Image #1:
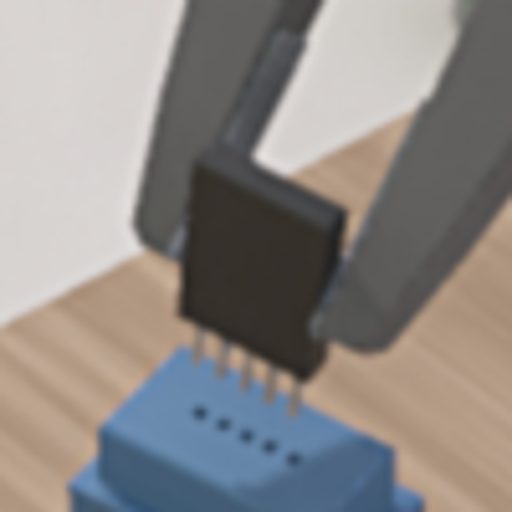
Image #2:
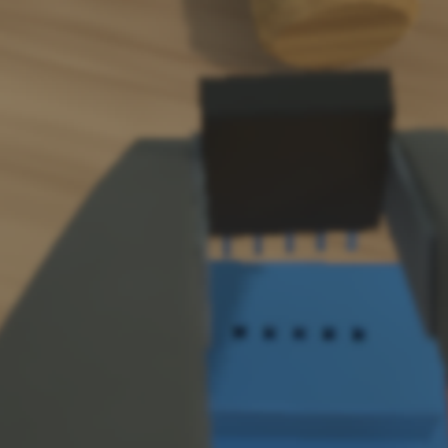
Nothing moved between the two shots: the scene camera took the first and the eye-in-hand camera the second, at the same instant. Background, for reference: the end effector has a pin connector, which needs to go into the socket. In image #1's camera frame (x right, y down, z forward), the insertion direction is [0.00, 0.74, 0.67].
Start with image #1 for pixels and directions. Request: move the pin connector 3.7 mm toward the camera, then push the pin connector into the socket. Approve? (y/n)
No. That move goes the wrong way. Swing the pin connector's tail end 4 deg left and 3 deg away from the camera, pivoting on its tip. Move the pin connector 3.7 mm away from the camera. Then slide it straight in.

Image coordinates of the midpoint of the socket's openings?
(247, 435)

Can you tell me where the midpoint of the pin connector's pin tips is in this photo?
(244, 388)

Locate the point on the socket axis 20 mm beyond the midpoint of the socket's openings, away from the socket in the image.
(249, 273)

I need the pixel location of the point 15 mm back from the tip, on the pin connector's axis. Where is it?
(259, 271)

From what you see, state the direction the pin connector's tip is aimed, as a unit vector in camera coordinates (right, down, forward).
[-0.07, 0.71, 0.70]

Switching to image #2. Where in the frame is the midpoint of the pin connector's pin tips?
(289, 249)

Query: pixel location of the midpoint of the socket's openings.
(299, 332)

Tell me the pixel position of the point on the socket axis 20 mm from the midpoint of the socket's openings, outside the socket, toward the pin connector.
(330, 230)

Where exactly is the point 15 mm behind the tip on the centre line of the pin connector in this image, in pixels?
(293, 164)

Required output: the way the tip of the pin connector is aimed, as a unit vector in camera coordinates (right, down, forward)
[0.02, 0.61, 0.79]

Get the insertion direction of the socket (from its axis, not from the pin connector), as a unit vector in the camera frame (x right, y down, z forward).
[-0.07, 0.61, 0.79]

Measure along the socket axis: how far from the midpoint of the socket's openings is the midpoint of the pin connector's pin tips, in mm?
9.6 mm

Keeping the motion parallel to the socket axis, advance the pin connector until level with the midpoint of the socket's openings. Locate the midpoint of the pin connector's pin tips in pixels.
(276, 296)

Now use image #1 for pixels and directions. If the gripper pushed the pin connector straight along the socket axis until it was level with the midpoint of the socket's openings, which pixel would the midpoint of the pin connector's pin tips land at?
(243, 464)

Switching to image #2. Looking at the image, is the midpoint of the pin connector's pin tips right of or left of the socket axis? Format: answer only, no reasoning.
left

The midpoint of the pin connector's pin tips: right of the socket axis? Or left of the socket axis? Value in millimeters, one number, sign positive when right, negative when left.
-2.7
